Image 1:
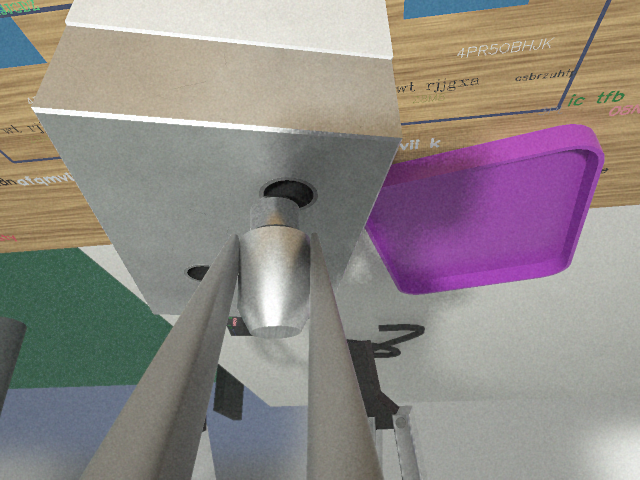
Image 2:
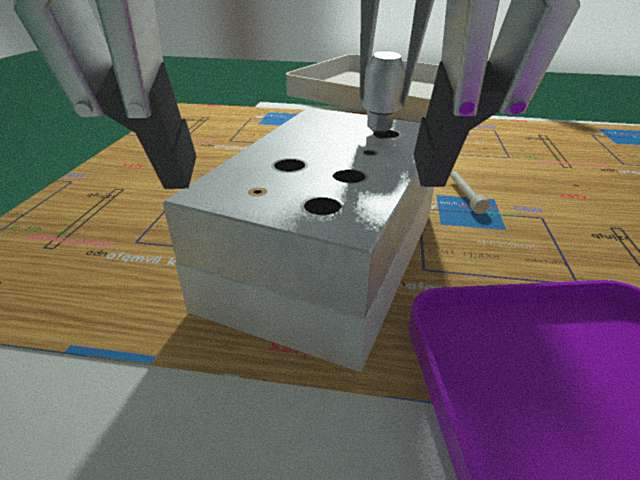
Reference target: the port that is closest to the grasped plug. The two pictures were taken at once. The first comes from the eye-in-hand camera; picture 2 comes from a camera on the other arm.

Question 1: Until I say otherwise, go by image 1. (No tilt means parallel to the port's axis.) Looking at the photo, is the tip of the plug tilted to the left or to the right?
To the left.
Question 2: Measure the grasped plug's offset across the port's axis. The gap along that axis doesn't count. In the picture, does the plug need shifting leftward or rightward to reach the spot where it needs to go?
It needs shifting rightward.
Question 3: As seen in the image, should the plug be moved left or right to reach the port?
Right
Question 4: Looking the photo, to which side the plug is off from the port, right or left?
Left
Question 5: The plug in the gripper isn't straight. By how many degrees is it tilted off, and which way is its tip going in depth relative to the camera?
2.8°, tip toward the camera
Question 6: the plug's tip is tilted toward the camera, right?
yes
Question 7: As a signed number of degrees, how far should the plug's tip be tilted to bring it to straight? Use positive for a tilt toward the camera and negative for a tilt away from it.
-2.8°
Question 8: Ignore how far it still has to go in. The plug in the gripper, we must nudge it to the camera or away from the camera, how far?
To the camera, 1 mm.
